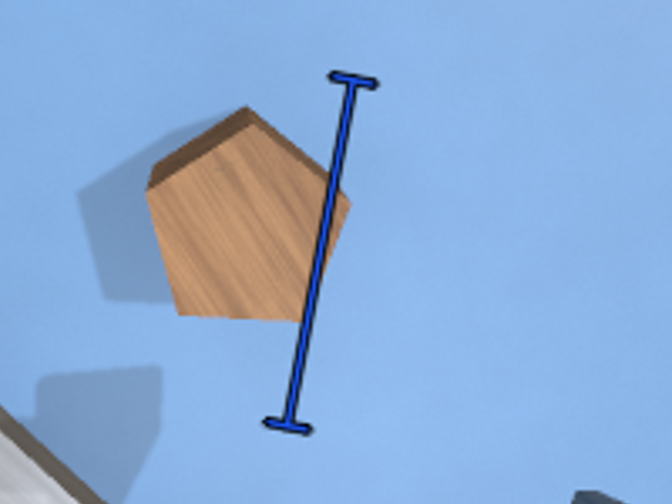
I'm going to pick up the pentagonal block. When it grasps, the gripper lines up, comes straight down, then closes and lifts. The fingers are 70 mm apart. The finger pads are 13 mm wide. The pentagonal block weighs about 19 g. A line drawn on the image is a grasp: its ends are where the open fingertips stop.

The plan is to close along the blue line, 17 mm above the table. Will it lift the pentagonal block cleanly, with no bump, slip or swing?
Yes
